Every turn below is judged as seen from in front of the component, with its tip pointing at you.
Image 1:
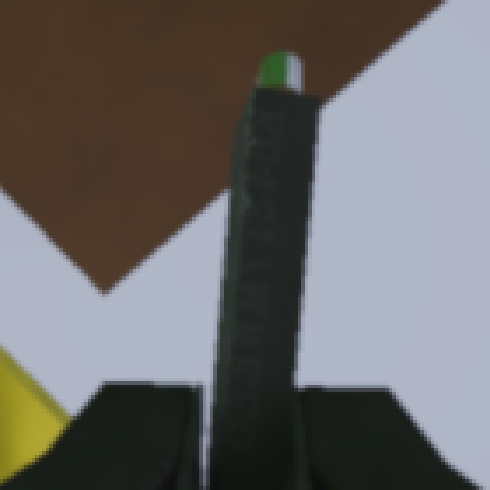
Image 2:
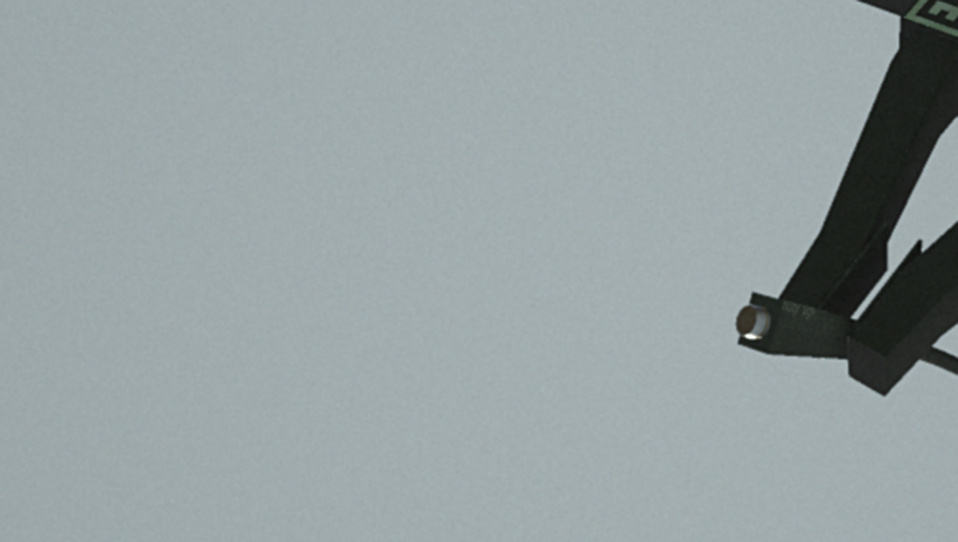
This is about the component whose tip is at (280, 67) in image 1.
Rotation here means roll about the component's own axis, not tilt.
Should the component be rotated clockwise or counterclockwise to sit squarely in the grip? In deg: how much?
clockwise, 11 deg
